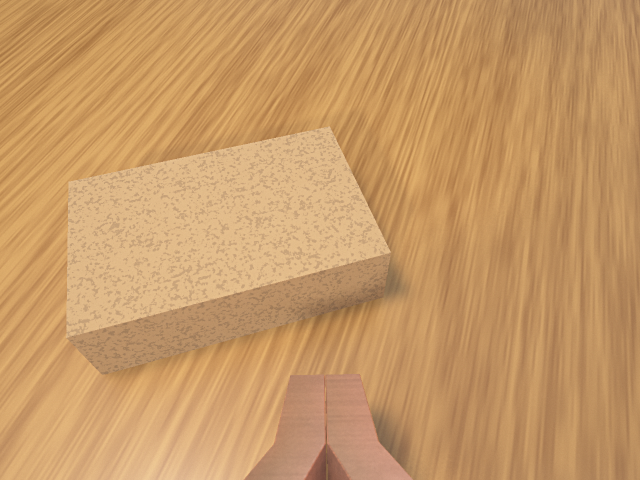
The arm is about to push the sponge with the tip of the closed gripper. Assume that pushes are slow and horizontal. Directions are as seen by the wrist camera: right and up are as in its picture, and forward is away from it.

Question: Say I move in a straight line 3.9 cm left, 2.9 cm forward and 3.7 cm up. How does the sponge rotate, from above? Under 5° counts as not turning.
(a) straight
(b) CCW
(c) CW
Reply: c
